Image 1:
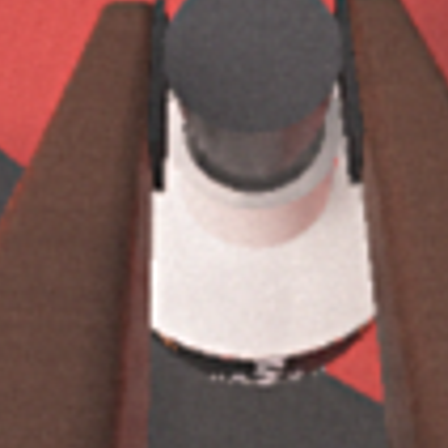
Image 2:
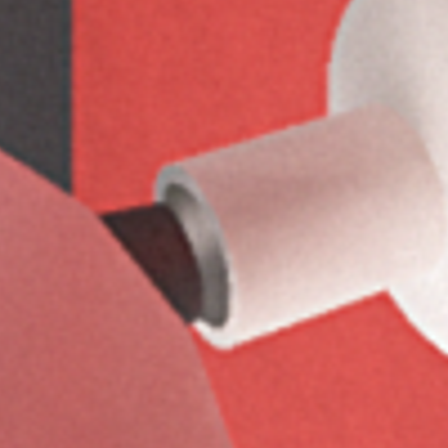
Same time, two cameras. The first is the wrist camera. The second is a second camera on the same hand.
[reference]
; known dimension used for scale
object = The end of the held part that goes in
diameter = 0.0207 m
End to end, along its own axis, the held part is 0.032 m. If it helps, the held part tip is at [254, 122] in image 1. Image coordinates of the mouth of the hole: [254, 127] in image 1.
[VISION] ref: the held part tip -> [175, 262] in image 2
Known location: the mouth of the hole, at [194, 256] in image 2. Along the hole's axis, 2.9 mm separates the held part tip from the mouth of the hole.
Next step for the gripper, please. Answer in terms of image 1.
It's lined up and straight, so guide it straight in.
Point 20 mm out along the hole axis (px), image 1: [252, 86]
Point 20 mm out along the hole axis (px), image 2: [59, 301]
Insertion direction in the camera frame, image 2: [0.91, -0.29, 0.30]
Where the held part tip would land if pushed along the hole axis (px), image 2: [195, 256]
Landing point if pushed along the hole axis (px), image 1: [255, 128]
